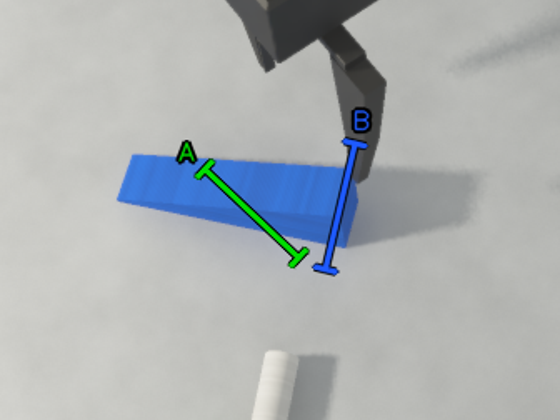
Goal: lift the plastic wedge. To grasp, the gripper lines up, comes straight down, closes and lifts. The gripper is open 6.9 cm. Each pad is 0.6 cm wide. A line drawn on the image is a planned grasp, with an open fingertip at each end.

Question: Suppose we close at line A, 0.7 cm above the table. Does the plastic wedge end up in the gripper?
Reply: No.
